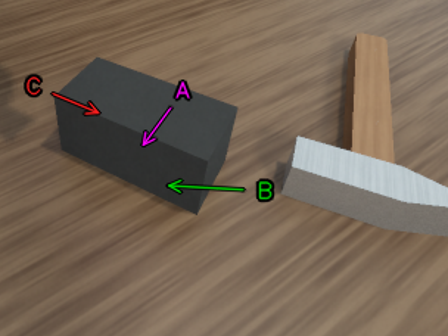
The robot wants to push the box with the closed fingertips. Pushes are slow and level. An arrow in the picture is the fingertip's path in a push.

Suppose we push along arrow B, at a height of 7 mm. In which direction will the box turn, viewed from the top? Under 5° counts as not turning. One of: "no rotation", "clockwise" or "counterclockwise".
clockwise
